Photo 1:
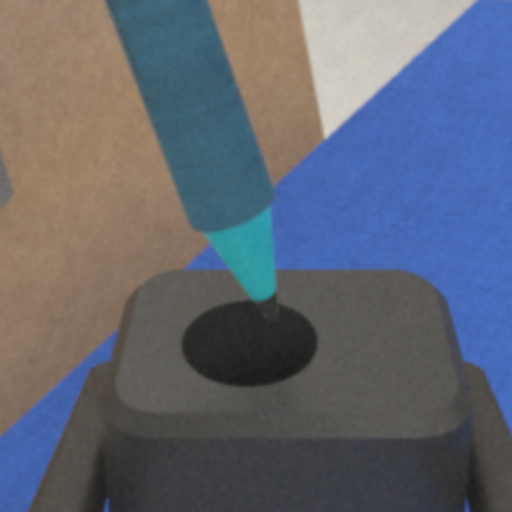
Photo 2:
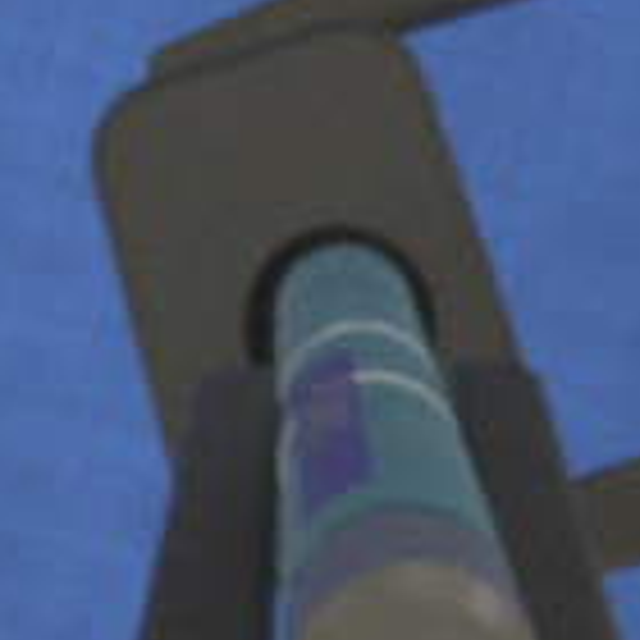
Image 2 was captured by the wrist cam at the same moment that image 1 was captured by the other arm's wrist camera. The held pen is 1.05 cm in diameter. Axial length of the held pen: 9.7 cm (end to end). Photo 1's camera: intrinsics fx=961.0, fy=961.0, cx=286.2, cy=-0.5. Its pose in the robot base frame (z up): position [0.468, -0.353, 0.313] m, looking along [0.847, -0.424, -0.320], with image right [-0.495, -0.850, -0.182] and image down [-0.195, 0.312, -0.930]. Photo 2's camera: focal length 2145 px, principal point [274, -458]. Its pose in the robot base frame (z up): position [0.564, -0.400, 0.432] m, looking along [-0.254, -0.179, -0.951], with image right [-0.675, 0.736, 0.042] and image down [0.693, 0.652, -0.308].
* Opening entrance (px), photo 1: [249, 340]
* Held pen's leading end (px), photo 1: [273, 319]
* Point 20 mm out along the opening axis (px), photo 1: [247, 191]
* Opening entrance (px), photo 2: [339, 324]
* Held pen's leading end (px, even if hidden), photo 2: [337, 281]
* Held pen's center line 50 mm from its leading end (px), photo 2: [364, 424]
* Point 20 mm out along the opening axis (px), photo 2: [335, 288]
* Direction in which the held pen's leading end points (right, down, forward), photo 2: [0.00, 0.17, 0.99]
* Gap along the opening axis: 4 mm
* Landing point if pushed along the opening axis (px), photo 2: [337, 288]
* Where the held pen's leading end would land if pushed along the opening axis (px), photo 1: [273, 344]
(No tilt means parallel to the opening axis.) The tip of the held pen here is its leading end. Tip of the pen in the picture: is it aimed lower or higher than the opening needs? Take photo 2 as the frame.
higher
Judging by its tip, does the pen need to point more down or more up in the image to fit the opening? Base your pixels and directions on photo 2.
down
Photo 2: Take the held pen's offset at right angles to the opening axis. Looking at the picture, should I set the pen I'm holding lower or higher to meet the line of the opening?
lower
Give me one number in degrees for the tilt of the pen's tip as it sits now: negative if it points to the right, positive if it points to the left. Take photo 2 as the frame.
+3°
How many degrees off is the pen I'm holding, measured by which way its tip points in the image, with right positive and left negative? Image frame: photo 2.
-3°
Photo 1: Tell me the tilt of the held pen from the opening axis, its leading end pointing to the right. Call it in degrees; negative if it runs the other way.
18
